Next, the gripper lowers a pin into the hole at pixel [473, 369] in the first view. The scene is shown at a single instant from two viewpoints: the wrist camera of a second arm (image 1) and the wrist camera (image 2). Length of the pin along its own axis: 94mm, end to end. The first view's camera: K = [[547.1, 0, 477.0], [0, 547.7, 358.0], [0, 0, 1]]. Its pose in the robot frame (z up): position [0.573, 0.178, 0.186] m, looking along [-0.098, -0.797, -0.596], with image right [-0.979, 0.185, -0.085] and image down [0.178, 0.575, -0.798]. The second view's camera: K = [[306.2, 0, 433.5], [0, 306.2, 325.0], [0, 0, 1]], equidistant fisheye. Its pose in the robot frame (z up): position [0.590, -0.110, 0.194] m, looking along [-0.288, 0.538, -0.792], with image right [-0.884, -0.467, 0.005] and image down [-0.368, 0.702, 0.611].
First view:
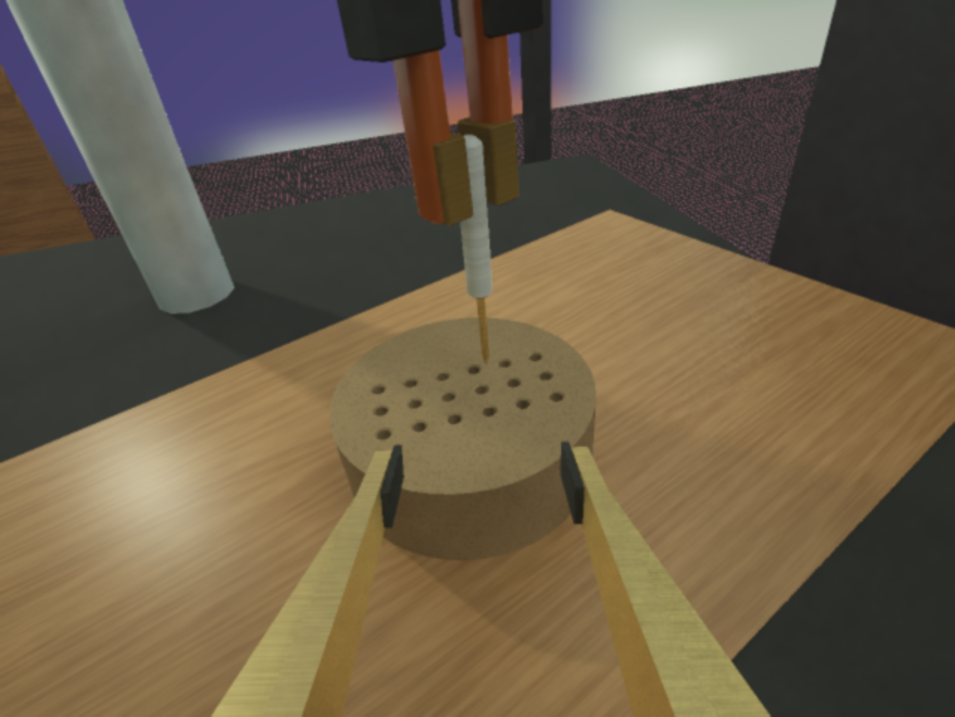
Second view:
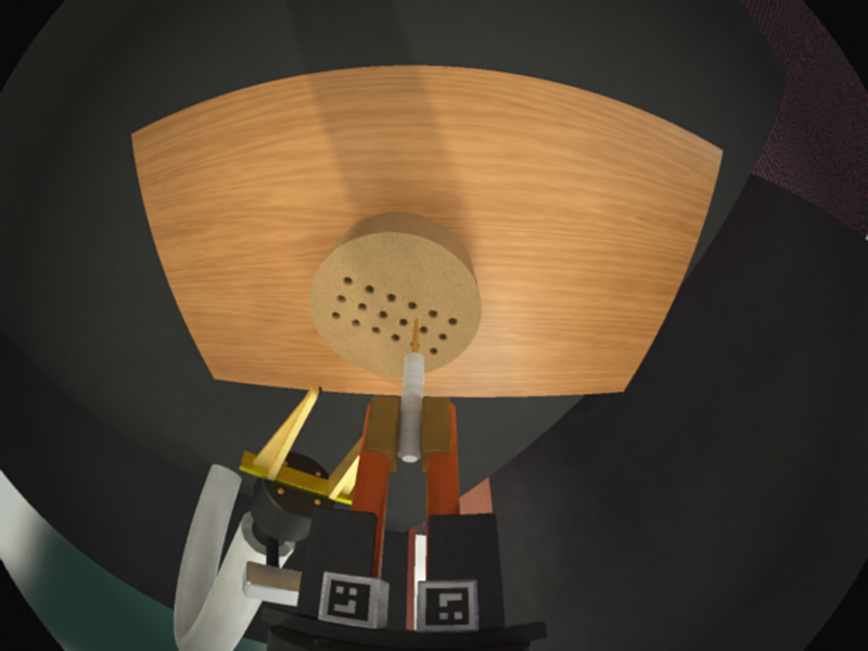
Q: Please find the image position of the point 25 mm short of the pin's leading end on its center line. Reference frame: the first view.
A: (482, 315)
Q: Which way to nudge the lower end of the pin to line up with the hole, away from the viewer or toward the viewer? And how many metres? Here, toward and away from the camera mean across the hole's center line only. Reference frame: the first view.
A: 0.0032 m away
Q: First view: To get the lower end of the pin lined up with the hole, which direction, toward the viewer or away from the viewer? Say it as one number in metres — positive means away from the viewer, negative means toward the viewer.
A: +0.0032
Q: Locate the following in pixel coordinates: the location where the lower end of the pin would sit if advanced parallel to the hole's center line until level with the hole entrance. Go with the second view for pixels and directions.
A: (416, 314)
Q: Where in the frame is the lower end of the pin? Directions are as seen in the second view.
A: (416, 318)
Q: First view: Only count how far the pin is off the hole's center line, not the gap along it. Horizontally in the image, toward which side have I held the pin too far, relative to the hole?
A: The right.
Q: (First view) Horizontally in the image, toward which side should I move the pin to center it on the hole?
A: The left.
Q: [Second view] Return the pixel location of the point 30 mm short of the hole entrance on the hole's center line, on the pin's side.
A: (409, 337)
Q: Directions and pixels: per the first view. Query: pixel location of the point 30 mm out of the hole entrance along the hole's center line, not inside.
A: (467, 311)
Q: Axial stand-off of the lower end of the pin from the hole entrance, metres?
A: 0.0041 m
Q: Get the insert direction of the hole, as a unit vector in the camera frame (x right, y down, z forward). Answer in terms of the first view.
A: [0.09, 0.80, 0.60]
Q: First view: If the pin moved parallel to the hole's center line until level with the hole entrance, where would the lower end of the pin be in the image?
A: (487, 372)
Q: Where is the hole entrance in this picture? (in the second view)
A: (412, 306)
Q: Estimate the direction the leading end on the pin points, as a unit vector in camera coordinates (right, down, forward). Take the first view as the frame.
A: [0.08, 0.80, 0.60]
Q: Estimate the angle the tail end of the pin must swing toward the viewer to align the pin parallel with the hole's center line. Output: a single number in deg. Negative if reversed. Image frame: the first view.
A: 0
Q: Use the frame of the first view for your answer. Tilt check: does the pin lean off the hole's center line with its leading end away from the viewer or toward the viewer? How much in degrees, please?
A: 0°
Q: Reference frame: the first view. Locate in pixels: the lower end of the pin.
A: (486, 364)
